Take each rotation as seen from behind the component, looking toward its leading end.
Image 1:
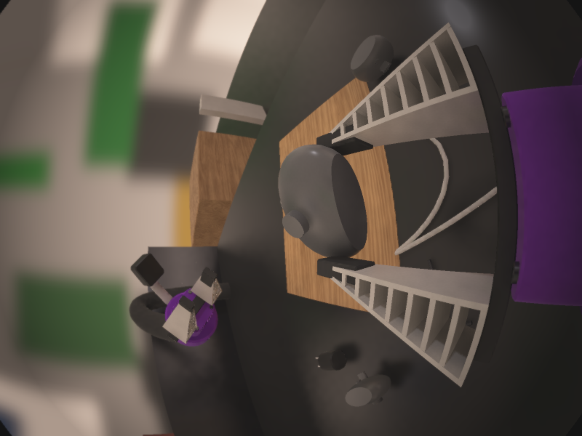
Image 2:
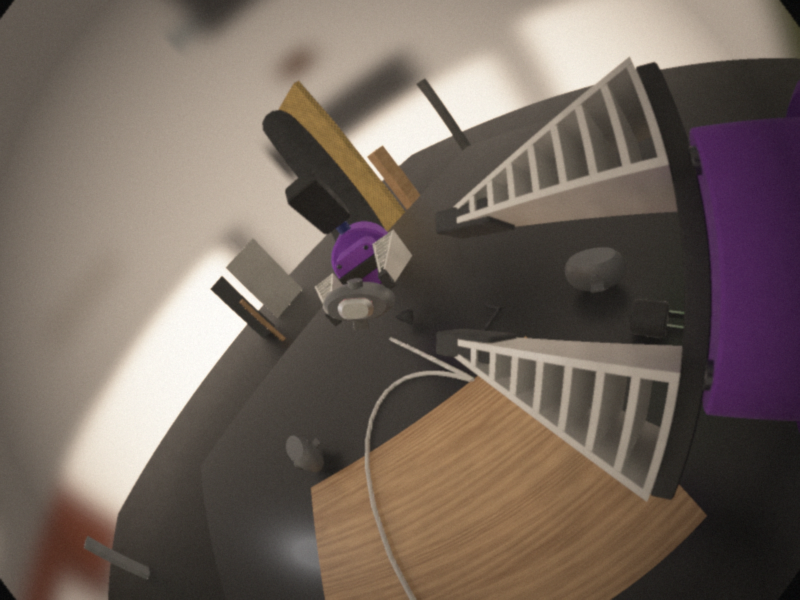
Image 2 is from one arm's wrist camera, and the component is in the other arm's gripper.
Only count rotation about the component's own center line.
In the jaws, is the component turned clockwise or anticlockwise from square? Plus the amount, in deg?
31 degrees anticlockwise
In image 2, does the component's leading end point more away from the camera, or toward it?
Toward
